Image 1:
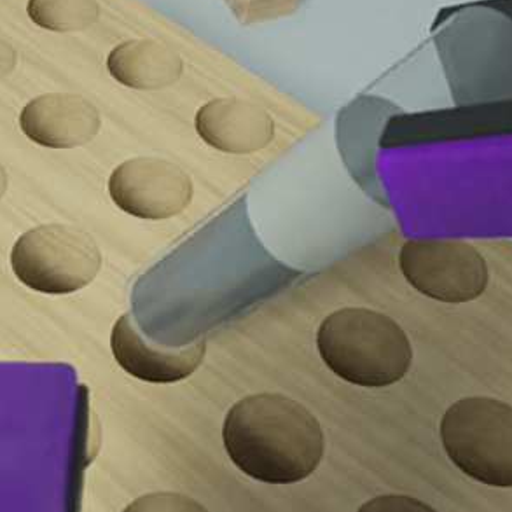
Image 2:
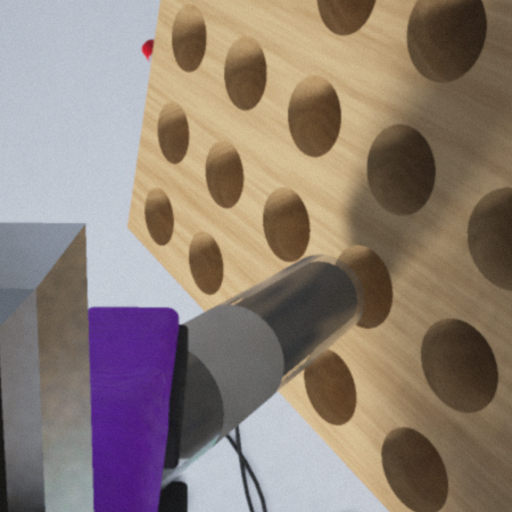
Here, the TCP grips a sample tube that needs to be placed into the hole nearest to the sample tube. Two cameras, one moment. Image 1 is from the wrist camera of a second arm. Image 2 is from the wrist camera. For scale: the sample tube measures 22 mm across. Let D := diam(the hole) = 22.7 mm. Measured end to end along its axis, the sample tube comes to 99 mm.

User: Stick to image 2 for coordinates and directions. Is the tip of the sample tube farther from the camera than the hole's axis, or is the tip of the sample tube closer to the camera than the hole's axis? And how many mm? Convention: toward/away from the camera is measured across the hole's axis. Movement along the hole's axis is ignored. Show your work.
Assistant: Image 2: leading end at [324, 294], hole at [361, 287]
Image 1: leading end at [163, 310], hole at [158, 342]
Let g be the gap along the axis, d the offset away from image 2's camera, and s the offset downward in image 2
s ≈ 0.0 mm
In image 2 it looks 9.6 mm out along the axis: 0.74 g + 0.68 d = 9.6
In image 1 it looks 0.0 mm across the axis (right is positive): -0.99 d + 0.11 s = 0.0
Solving: g = 13.0 mm, d = 0.0 mm
=> 0.0 mm
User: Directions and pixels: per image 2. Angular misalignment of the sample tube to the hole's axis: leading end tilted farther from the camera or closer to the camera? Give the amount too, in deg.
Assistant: farther, 25 deg
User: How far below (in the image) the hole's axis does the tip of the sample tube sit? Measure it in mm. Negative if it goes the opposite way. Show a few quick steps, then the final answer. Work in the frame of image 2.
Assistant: Leading end at [324, 294], hole at [361, 287]
Gap along the axis ≈ 13.0 mm
Pushed straight in, it lands at [361, 287]
Its miss has a component of 0.0 px up in the image
Scale that way ≈ 3.74 px/mm
Offset = 0.0 / 3.74 = 0.0 mm
=> 0.0
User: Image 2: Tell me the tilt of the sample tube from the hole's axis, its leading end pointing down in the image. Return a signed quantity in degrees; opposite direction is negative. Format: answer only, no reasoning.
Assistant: -10
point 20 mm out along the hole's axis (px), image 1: [166, 291]
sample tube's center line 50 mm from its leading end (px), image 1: [298, 216]
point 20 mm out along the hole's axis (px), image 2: [304, 299]
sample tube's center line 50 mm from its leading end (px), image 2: [234, 356]
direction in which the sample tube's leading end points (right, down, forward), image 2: [0.50, -0.20, 0.84]
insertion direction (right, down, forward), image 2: [0.84, -0.12, 0.53]
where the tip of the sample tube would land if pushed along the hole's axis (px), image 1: [158, 342]
